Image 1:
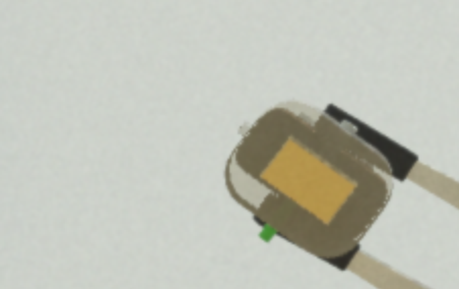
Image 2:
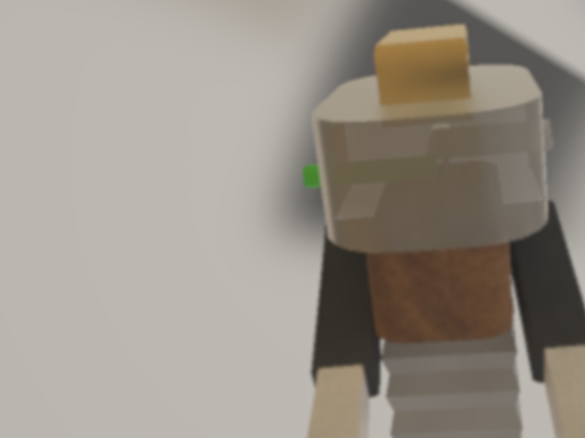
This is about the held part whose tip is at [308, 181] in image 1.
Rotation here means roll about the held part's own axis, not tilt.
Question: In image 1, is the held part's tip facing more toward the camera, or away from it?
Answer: Toward
